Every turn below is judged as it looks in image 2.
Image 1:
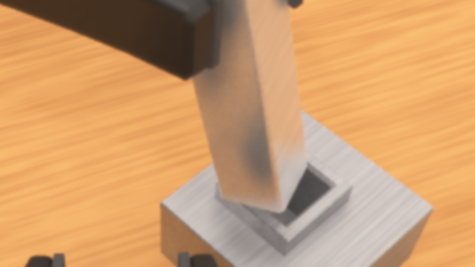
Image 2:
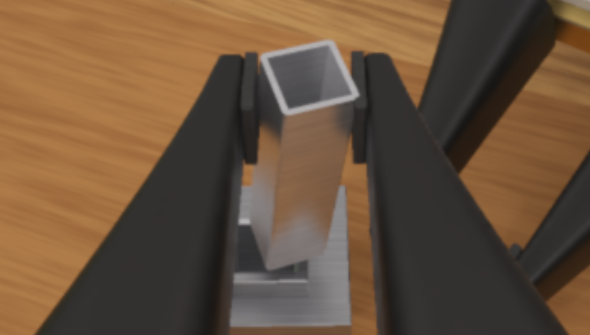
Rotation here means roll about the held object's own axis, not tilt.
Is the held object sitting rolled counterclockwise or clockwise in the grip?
counterclockwise
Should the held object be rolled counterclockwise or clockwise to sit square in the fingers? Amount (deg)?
20 degrees clockwise
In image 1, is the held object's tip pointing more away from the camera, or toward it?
away
